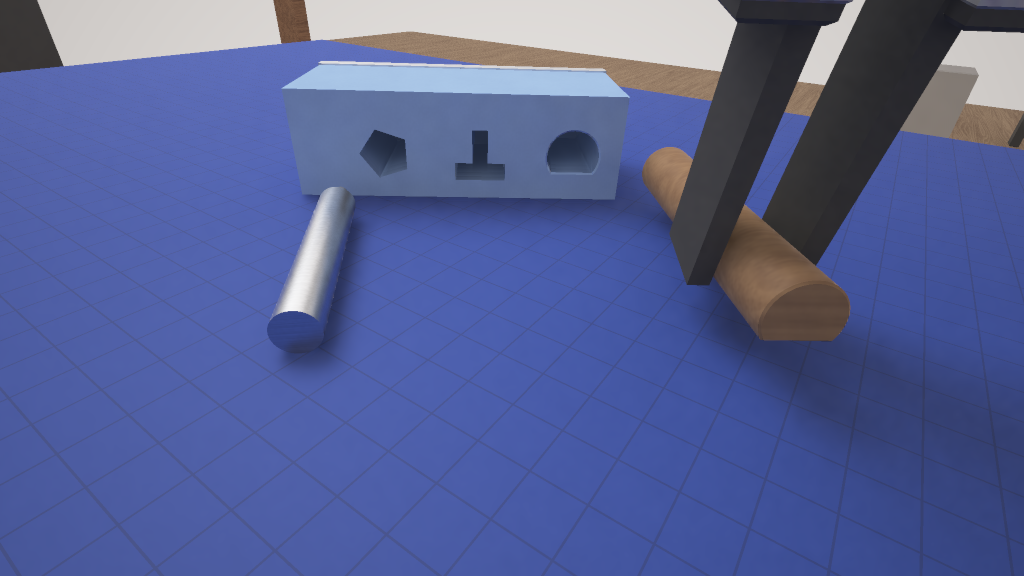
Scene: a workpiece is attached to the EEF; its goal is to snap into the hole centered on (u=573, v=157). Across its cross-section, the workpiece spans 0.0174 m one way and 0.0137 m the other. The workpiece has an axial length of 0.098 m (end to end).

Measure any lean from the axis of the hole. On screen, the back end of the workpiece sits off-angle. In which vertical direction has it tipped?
Up
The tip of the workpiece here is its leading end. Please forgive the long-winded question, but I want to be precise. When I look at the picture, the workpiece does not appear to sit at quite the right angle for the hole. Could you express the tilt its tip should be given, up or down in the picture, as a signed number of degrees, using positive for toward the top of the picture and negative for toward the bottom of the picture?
+3°
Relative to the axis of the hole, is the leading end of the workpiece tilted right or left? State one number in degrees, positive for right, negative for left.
1
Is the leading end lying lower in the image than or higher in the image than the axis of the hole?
Lower
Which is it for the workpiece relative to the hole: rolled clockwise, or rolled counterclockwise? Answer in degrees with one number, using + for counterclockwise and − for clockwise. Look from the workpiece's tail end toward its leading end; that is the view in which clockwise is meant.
0
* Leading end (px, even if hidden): (666, 170)
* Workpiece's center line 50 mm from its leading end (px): (716, 225)
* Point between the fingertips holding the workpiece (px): (731, 262)
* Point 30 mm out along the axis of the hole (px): (586, 188)
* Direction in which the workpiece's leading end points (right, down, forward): [-0.01, -0.49, 0.87]
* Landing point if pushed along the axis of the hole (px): (660, 164)
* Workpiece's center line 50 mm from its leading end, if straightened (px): (718, 233)
